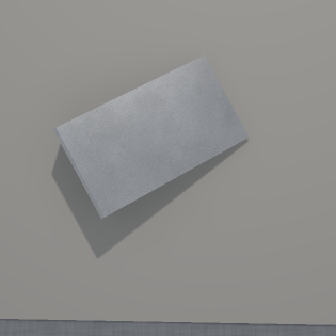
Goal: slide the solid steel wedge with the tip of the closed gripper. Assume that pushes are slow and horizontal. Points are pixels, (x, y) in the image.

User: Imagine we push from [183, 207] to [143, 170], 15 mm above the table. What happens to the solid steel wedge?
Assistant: It slides, and turns clockwise by about 5° (seen from above).
